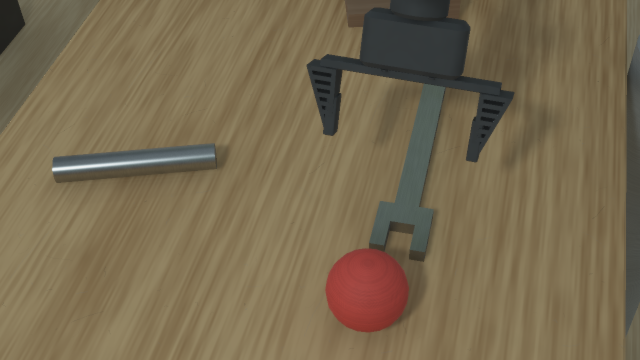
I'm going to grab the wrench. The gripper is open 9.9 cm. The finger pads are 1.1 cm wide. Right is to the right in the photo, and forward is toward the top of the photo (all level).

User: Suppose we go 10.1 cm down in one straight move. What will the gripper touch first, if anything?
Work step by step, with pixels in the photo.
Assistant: Path of the gripper's tip: [399, 145] to [394, 234]
Height above the table: 9.0 cm to -1.1 cm
After 8.7 cm, a finger hits the table at [330, 207].
Answer: The table
